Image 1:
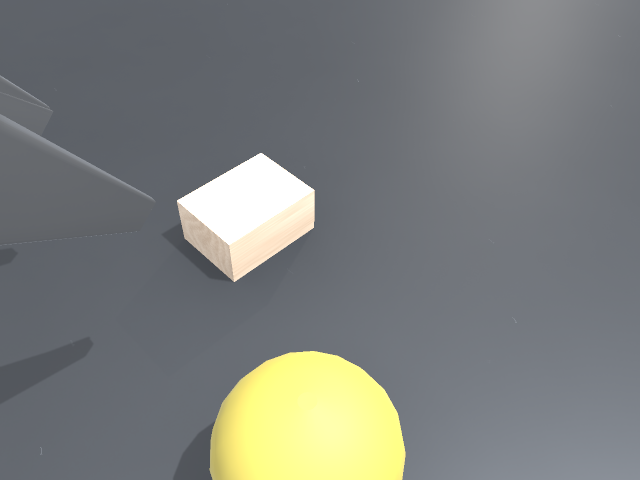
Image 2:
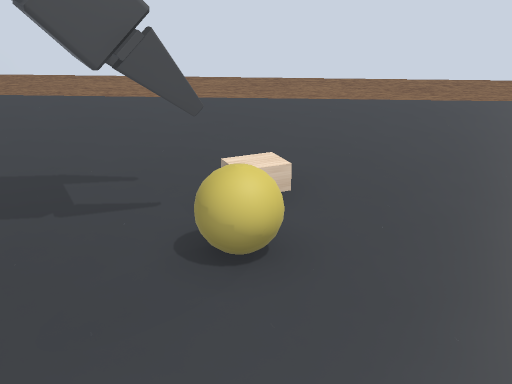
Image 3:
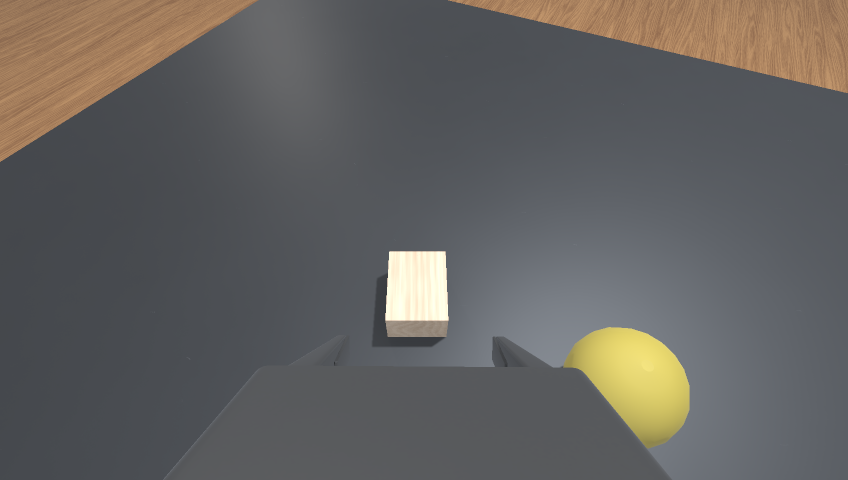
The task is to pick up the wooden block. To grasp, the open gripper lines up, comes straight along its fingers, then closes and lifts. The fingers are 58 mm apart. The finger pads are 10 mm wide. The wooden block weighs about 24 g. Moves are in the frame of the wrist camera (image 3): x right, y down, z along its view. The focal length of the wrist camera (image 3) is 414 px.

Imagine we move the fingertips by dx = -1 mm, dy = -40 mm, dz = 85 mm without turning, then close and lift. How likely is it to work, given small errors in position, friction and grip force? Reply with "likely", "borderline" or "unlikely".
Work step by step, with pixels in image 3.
Open fingertips: (372, 245) and (467, 246)
Their height above the table: 32 mm
Way in: clear.
Between the pads: nothing. They close 8 mm to the side of it.
Answer: unlikely
